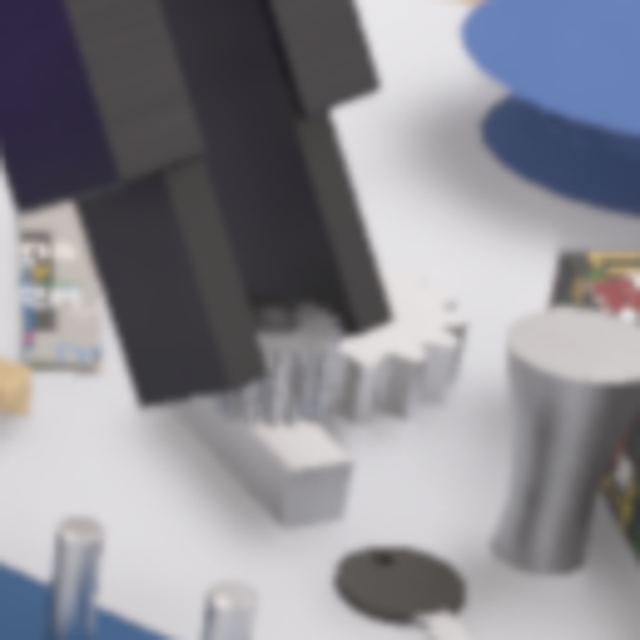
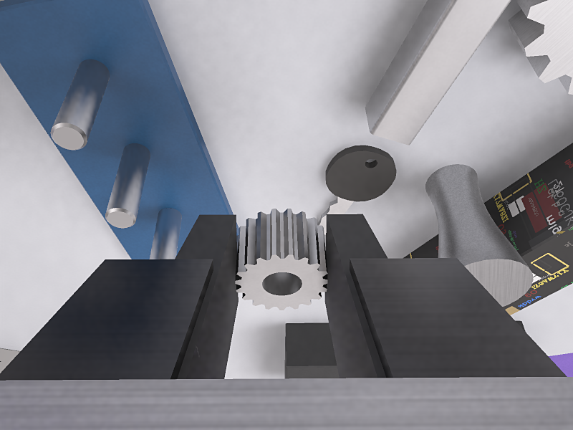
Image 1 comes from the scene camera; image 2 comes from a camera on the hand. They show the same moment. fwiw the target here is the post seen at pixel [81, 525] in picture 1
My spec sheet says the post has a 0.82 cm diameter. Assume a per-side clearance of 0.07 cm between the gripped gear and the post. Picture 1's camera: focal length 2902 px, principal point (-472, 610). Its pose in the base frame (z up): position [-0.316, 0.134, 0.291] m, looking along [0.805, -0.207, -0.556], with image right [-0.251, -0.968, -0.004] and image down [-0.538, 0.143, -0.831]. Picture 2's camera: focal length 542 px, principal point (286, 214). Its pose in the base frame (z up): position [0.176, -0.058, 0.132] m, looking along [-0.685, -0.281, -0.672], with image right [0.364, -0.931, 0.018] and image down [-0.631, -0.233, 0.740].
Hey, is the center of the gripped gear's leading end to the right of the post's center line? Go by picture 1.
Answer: yes

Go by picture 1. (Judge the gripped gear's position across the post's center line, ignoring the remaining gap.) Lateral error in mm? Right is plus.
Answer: 27 mm

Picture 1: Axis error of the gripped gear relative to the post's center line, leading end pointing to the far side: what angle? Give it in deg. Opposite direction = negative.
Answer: 0

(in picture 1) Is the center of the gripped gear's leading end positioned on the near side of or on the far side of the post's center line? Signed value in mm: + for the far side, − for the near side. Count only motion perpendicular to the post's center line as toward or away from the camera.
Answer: +35

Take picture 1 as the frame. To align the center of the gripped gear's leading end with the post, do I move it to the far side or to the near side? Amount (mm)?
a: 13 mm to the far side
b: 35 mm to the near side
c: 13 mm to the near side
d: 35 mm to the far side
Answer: b
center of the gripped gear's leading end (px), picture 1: (261, 396)
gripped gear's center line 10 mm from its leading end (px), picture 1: (268, 344)
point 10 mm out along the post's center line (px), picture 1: (87, 474)
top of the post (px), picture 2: (120, 219)
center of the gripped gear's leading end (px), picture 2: (281, 238)
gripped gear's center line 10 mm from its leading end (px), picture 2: (281, 269)
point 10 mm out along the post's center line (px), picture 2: (112, 248)
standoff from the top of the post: 9 mm
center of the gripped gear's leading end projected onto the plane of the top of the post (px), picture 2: (280, 212)
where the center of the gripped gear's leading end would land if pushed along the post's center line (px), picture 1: (253, 441)

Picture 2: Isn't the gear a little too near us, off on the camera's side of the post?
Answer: Yes

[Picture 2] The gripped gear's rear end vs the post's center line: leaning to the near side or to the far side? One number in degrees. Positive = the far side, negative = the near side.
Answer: 0
